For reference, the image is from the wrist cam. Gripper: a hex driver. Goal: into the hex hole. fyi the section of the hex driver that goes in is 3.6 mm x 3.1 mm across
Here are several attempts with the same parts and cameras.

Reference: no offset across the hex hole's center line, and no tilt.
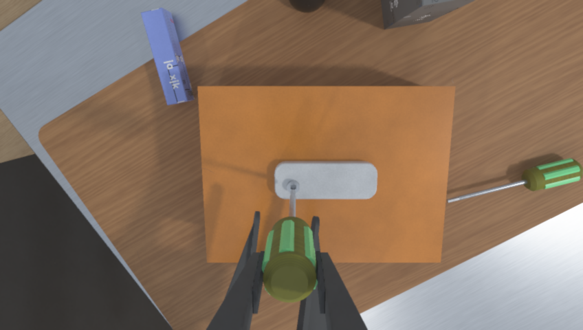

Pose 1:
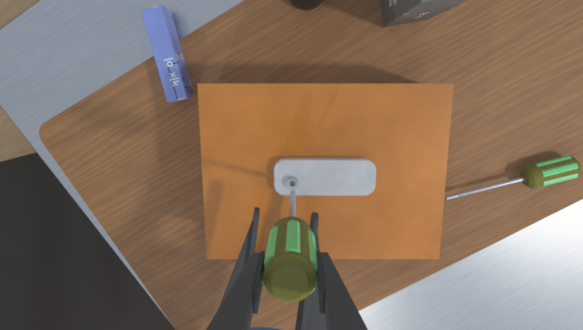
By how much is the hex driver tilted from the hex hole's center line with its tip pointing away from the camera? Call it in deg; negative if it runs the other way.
0
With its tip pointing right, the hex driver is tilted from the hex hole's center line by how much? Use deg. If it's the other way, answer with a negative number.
0
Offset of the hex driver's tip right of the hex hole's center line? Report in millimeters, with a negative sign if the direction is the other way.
1
